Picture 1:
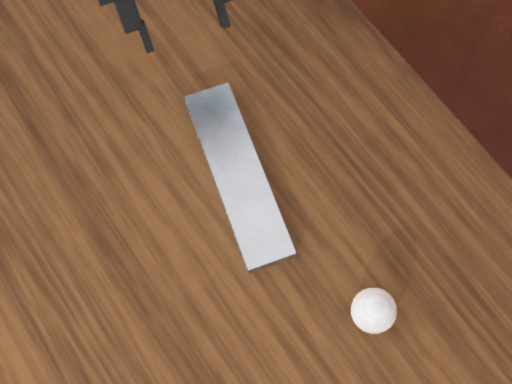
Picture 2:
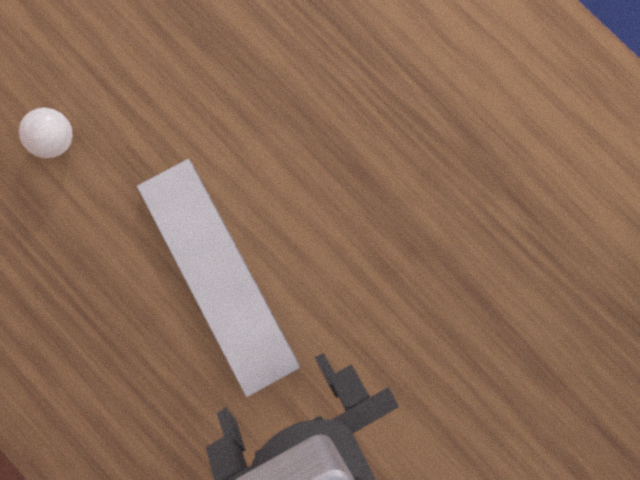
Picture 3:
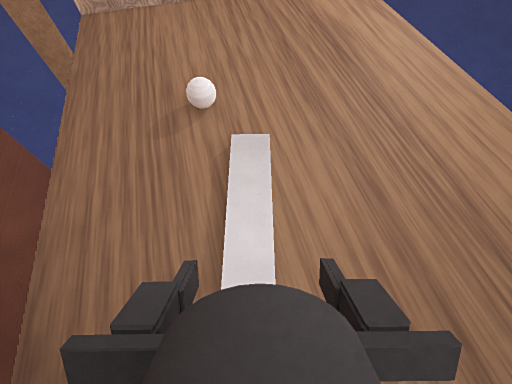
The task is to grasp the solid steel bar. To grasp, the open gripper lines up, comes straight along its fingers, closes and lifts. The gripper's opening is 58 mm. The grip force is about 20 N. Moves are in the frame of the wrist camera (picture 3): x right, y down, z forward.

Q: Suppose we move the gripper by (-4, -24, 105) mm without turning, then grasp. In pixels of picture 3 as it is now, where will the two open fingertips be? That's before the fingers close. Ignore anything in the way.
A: (220, 208) and (285, 207)

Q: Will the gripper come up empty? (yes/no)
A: yes

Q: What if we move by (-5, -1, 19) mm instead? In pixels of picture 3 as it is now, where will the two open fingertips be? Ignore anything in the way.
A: (197, 260) and (301, 258)

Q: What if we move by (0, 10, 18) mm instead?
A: (205, 280) and (311, 278)

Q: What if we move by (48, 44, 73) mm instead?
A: (281, 299) and (357, 298)

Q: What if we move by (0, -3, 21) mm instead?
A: (206, 255) and (310, 253)

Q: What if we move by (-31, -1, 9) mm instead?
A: (142, 265) and (254, 264)

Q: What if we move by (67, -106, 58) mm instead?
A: (312, 96) and (394, 95)

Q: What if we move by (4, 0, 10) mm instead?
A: (209, 266) and (321, 264)

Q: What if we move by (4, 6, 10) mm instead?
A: (211, 278) and (322, 276)
